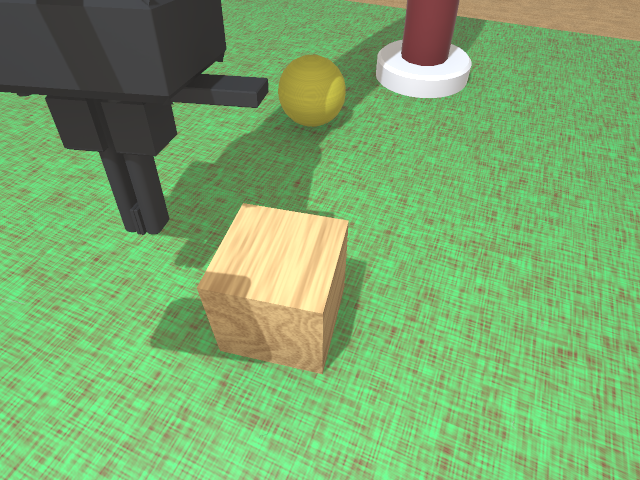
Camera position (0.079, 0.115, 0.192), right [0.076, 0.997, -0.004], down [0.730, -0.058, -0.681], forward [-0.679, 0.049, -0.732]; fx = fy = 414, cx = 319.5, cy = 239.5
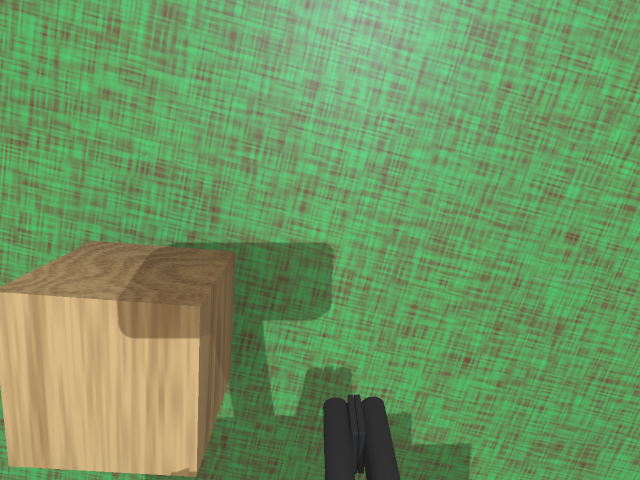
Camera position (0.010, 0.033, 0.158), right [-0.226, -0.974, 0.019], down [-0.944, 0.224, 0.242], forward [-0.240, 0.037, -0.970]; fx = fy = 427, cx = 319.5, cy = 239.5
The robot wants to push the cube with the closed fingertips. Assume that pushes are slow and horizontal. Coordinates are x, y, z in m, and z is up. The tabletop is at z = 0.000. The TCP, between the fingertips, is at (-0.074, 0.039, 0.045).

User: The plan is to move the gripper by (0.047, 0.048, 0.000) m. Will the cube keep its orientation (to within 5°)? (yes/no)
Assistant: no

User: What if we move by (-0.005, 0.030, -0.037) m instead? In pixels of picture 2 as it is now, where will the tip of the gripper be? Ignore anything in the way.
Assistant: (272, 381)
